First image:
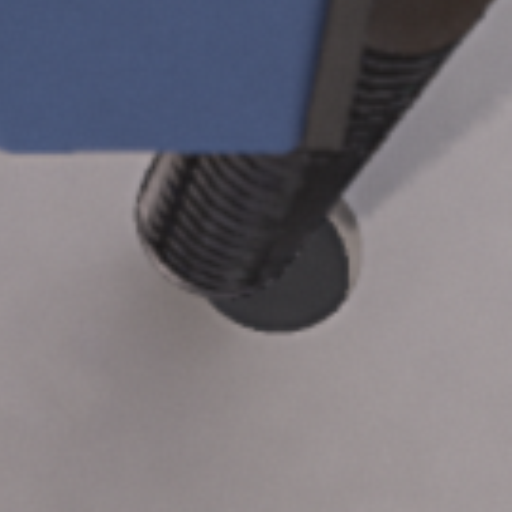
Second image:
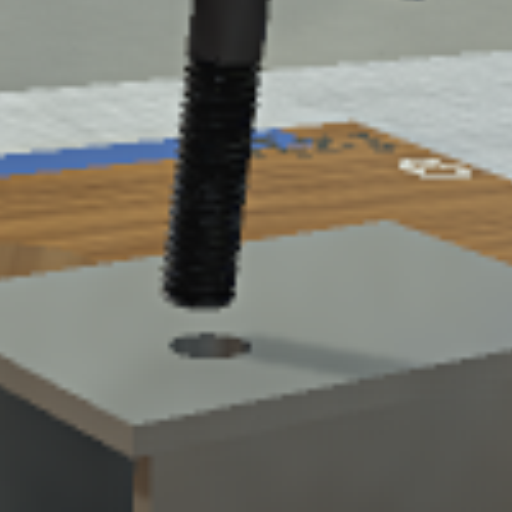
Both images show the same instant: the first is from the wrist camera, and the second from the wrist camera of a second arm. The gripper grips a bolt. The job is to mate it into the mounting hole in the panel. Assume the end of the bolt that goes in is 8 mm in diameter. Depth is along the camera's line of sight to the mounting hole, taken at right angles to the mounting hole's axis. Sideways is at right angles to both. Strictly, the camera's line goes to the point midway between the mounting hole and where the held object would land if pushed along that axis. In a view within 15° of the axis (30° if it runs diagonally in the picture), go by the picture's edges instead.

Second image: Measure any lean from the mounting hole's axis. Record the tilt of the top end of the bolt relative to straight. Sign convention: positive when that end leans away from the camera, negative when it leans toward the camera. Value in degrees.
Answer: -5°
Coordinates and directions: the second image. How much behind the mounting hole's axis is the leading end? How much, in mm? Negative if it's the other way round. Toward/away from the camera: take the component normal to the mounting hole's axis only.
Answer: +3.2
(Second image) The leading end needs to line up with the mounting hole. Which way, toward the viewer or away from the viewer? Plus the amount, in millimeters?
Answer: toward, 3.2 mm
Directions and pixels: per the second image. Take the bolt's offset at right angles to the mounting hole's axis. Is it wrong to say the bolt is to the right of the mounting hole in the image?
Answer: Yes
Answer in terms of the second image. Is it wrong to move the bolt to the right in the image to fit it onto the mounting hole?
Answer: No
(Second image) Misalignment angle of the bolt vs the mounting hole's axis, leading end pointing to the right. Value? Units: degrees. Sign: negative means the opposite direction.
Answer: -5
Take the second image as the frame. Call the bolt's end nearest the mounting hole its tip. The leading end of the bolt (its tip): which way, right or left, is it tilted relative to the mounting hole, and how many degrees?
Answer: Left, 5°
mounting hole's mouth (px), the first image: [275, 248]
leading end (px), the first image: [215, 222]
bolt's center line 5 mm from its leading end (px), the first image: [243, 180]
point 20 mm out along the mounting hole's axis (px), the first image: [357, 90]
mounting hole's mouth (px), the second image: [209, 346]
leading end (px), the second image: [196, 296]
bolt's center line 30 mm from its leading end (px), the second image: [228, 19]
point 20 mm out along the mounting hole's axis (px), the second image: [215, 157]
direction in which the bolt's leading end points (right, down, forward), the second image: [-0.13, 0.95, 0.28]
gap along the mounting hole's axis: 4.3 mm
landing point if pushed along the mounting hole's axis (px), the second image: [195, 336]
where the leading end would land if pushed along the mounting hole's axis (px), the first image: [202, 251]
